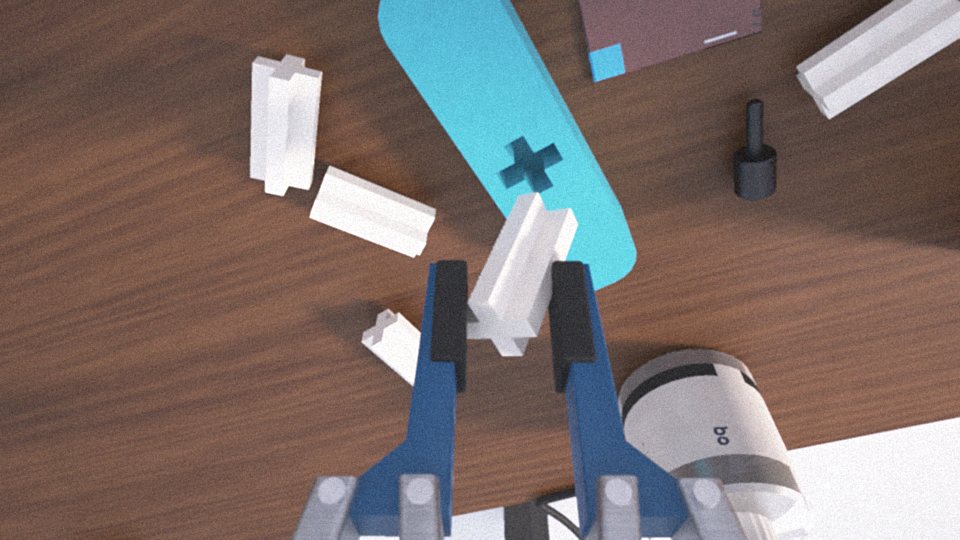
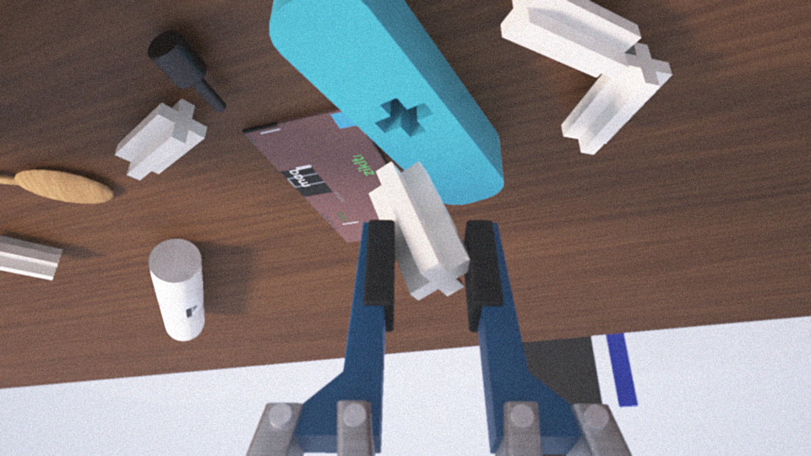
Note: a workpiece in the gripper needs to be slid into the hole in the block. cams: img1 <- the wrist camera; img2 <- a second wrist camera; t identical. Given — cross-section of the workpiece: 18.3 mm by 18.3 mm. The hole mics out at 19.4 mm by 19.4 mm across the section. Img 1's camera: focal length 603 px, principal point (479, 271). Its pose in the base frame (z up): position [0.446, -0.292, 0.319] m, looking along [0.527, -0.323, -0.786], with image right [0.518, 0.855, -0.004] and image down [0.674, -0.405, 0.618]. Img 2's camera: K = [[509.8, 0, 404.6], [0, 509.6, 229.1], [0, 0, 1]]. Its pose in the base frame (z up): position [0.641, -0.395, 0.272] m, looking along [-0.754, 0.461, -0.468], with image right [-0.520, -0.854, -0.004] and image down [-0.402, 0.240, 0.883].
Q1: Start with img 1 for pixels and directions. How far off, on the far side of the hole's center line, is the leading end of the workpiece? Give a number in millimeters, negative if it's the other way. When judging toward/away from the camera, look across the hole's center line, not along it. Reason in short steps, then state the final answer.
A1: Img 1: tip at (541, 221), hole at (529, 166)
Img 2: tip at (397, 181), hole at (403, 118)
Let g be the gap along the axis, d the offset away from img 1's camera, and s the offset to the right in img 1
s ≈ 1.4 mm
In img 1 it looks 14.4 mm out along the axis: 0.48 g + 0.88 d - 0.01 s = 14.4
In img 2 it looks 19.1 mm out along the axis: 0.76 g - 0.64 d + 0.12 s = 19.1
Solving: g = 26.5 mm, d = 1.9 mm
Answer: +1.9
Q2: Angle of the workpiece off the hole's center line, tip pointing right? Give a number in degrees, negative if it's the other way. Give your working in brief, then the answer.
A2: Tip at (541, 221)
30 mm back along its center line: (506, 304)
If it were straight, that would be at (552, 295)
The difference has a component of 47.1 px left
At about 4.41 px/mm, that's 47.1 / 4.41 = 10.7 mm
Its back end leans asin(10.7 / 30) = 21° that way, so its tip points right
Answer: +21
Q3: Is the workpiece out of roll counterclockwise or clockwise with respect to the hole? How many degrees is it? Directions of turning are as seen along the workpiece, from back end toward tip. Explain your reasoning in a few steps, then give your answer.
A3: Across its tip, its midline runs from (511, 225) to (573, 216)
Matched to the hole, that would run from (513, 227) to (572, 213)
So it's rolled about 5° clockwise
Answer: 5 deg clockwise
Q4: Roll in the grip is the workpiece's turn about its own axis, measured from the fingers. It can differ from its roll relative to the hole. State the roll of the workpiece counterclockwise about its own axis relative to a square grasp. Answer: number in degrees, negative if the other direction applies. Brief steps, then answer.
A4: Across its tip, its midline runs from (511, 225) to (573, 216)
Square in the fingers, that would run from (508, 213) to (575, 229)
So it's rolled about 28° counterclockwise
Answer: +28
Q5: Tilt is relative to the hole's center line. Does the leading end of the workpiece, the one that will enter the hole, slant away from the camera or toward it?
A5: toward
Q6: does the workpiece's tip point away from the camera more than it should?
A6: no
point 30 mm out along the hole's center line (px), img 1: (536, 222)
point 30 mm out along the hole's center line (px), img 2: (403, 194)
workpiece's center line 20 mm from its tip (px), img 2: (420, 230)
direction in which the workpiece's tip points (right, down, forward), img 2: [-0.33, -0.75, 0.58]
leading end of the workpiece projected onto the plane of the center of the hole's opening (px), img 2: (398, 115)
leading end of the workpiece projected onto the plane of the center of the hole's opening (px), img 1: (534, 171)
